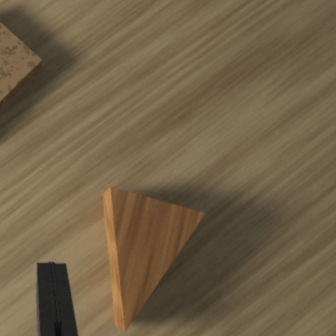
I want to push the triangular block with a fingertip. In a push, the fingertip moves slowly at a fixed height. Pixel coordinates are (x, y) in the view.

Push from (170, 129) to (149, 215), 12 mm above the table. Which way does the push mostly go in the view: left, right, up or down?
down

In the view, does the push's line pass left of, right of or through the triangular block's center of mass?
Through it

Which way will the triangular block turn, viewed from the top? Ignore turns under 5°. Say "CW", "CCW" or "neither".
neither
